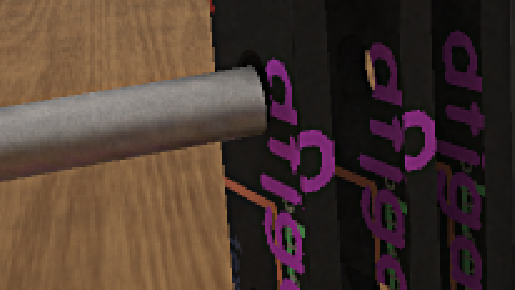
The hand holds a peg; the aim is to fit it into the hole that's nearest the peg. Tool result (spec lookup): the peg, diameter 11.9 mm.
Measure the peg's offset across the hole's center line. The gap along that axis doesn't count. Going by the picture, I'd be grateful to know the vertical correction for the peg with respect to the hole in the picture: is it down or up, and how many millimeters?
Up, 2 mm

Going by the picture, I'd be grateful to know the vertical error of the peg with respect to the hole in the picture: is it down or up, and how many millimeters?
Down, 2 mm

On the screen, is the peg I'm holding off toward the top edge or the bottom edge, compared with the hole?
bottom

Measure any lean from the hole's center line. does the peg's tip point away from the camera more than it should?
no

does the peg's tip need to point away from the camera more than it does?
yes

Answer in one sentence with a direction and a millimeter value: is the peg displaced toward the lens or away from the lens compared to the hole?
It is displaced 9 mm toward the lens.
